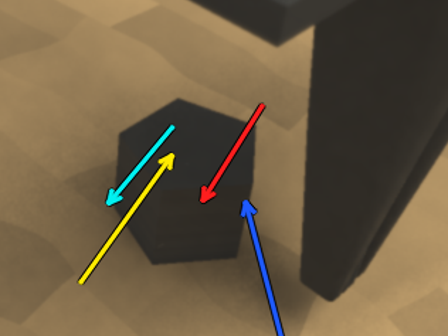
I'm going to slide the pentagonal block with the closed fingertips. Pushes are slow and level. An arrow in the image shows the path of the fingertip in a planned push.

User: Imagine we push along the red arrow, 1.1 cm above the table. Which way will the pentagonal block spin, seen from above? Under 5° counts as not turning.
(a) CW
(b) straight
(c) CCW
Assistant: a

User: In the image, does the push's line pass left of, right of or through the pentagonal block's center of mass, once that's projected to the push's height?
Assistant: Right of it

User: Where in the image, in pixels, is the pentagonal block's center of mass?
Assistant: (187, 182)

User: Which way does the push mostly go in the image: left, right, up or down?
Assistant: down
